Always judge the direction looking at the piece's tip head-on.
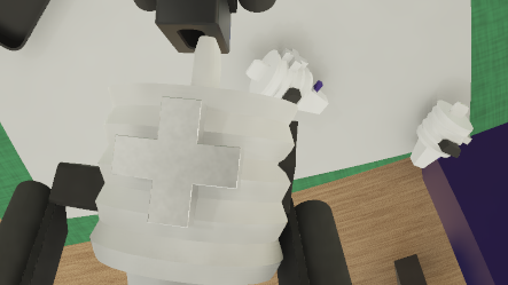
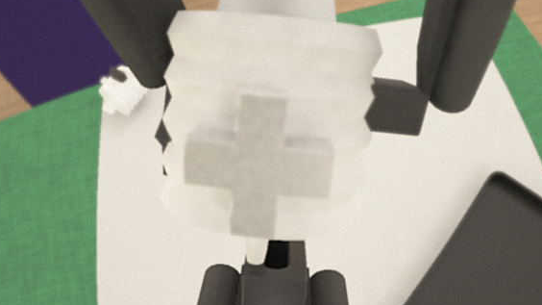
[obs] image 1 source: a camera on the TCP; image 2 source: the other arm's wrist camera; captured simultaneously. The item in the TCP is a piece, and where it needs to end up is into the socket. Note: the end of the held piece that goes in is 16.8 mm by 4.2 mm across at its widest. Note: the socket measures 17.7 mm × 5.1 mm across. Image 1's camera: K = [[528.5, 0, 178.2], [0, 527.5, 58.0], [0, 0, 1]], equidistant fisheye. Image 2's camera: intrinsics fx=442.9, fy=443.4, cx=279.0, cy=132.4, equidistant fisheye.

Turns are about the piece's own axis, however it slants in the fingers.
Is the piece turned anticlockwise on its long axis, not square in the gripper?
No
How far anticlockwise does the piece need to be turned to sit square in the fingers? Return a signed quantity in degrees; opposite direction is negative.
+10
